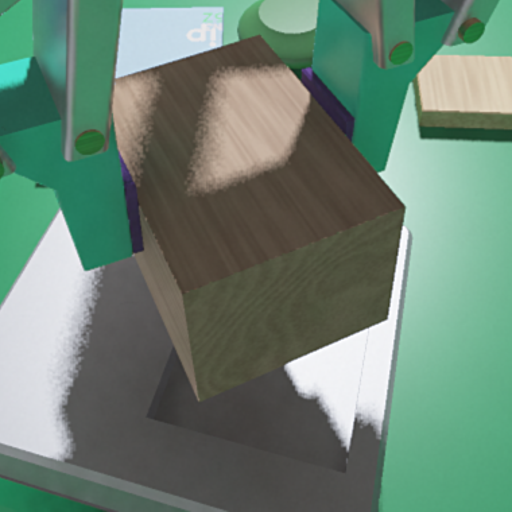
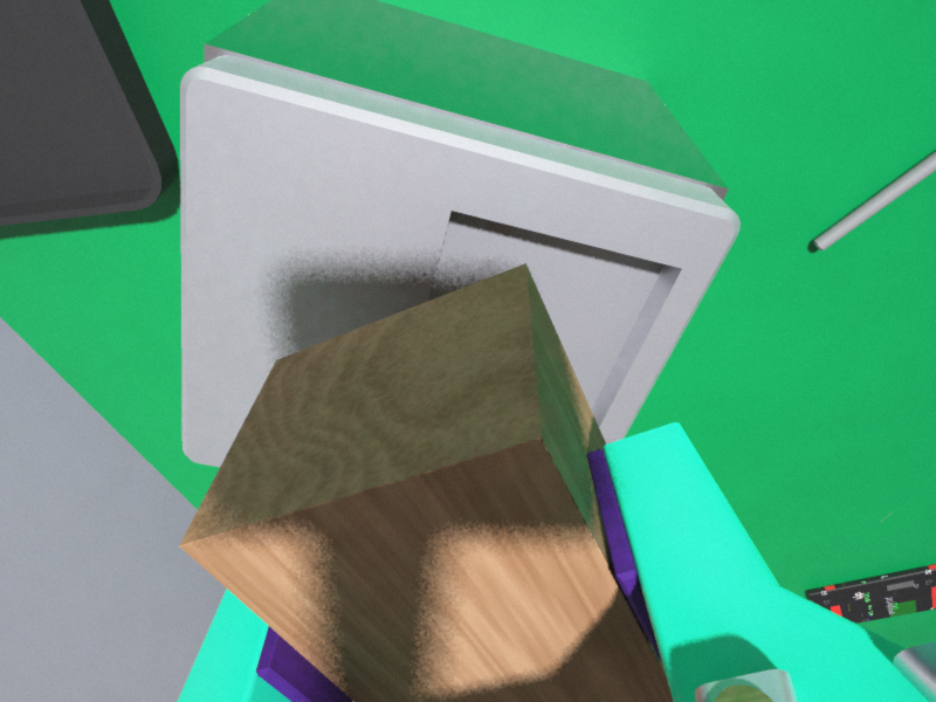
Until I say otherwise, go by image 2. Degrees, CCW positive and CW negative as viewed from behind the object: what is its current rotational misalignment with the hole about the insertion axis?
40°

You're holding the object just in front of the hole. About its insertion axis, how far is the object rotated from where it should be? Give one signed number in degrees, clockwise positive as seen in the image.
-40°

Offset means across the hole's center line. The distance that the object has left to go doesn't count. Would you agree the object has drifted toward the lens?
Yes

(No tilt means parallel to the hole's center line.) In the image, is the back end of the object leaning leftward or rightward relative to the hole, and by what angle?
Leftward, 3°

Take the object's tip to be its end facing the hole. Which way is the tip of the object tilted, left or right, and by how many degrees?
Right, 3 degrees

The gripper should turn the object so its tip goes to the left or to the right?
So the tip goes to the left.

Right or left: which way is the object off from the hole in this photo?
It's off to the left.
